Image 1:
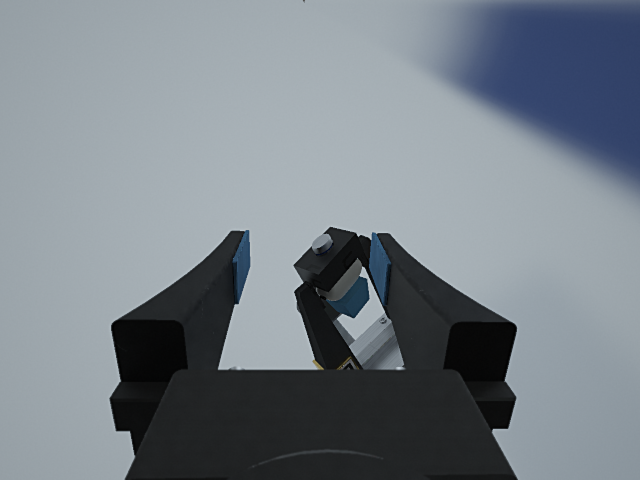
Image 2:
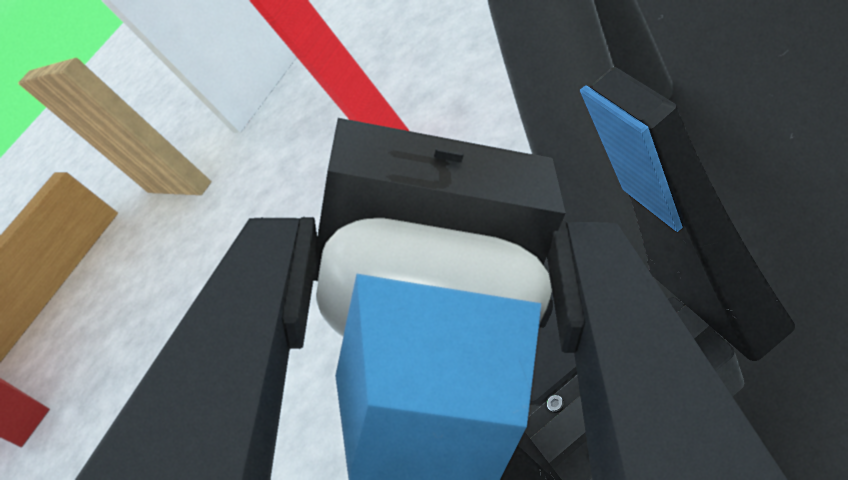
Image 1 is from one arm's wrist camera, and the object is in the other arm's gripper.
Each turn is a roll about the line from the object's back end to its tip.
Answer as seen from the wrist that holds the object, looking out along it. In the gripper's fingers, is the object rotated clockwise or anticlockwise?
Clockwise
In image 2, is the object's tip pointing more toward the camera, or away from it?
Away
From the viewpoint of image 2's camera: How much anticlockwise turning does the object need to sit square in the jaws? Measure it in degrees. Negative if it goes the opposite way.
11
